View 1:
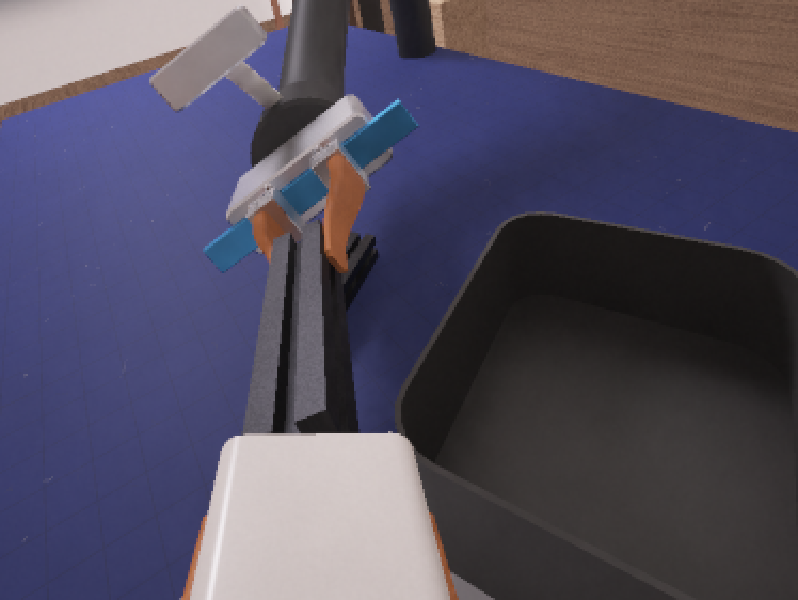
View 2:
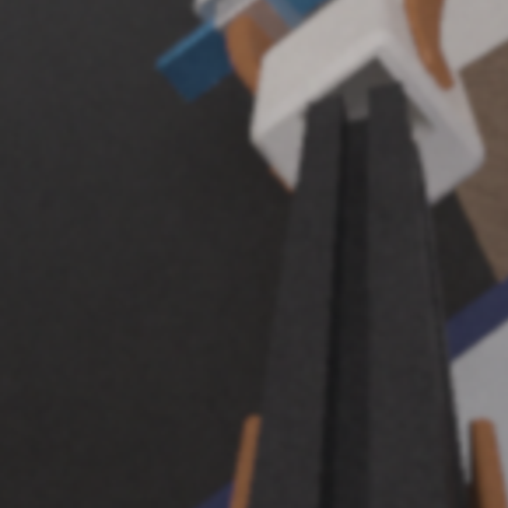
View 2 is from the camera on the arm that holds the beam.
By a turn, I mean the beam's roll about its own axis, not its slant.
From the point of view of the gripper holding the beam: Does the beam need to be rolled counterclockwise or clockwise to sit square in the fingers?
clockwise
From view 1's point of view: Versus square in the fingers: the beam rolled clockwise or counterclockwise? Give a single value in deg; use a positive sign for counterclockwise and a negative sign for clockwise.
-13
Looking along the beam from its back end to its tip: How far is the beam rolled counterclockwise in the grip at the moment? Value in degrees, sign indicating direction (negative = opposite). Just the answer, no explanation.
13
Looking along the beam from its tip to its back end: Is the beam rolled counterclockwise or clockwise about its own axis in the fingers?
clockwise
